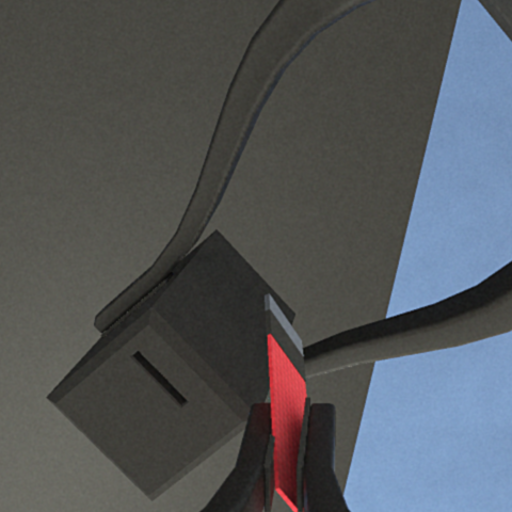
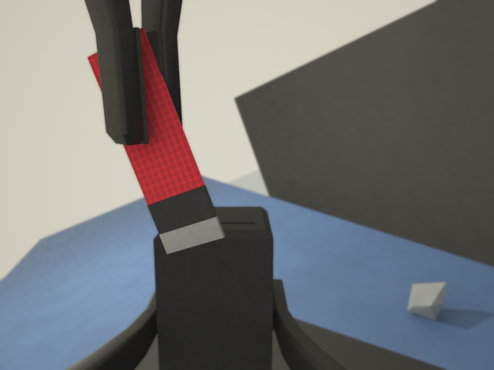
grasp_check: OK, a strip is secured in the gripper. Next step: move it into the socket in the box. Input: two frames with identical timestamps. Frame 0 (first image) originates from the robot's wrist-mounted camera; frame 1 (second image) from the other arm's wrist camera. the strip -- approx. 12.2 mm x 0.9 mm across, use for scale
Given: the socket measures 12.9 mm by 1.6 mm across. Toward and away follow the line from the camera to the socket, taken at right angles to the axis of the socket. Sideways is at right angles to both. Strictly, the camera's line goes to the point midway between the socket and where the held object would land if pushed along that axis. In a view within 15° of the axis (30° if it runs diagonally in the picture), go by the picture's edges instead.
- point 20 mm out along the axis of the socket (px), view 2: [229, 145]

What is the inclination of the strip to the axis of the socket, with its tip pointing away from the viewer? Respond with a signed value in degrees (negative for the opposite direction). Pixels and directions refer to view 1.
-10

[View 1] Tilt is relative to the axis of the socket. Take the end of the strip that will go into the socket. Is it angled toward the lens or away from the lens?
Toward the lens
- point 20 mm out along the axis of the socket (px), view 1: [119, 439]
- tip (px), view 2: [195, 245]
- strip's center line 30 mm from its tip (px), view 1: [294, 460]
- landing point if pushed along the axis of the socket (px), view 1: [286, 311]
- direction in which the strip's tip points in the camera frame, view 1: [-0.14, -0.52, 0.84]

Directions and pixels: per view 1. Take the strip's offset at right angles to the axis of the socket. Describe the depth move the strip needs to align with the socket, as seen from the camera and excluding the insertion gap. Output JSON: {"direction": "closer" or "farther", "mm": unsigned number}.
{"direction": "farther", "mm": 23.2}

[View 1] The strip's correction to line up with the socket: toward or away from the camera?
Away

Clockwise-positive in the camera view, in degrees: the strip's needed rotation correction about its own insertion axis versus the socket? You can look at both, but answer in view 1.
-16°

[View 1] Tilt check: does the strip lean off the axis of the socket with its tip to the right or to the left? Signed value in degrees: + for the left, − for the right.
18

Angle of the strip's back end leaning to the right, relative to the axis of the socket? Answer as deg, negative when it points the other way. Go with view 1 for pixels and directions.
18
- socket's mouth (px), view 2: [229, 222]
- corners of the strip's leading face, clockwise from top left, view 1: [264, 295], [269, 293], [301, 340], [297, 342]
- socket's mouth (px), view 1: [159, 378]
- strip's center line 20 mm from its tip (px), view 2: [154, 143]

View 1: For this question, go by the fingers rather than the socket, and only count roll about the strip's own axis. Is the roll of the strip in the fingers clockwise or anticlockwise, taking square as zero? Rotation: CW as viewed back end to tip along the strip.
anticlockwise
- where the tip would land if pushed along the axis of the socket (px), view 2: [195, 261]
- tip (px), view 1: [283, 318]

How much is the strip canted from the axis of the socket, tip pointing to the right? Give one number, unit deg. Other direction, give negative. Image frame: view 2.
20

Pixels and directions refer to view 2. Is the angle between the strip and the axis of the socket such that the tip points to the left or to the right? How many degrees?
right, 20°

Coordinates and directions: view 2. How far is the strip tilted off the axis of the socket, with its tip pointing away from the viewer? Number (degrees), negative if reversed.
-5
